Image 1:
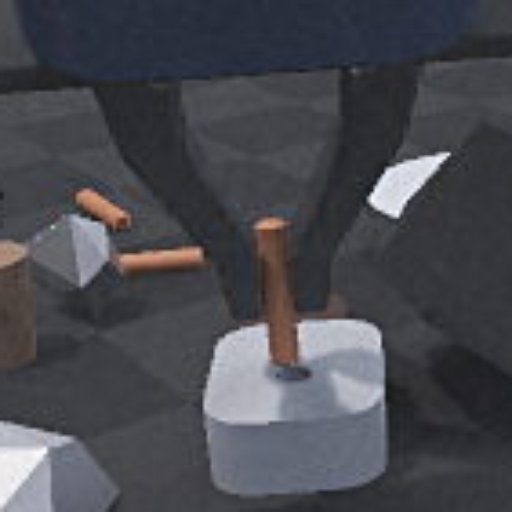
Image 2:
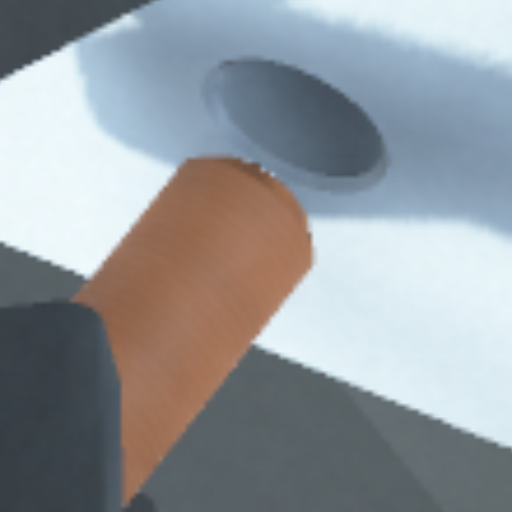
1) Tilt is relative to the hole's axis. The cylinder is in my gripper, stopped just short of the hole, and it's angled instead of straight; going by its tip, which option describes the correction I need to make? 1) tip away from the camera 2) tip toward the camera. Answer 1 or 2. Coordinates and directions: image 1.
1

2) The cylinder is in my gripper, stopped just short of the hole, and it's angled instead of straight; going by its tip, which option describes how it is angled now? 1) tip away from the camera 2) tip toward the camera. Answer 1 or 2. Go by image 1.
2

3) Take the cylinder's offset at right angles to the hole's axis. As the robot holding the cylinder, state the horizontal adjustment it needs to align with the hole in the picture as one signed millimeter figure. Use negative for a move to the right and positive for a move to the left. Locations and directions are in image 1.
-1.7 mm
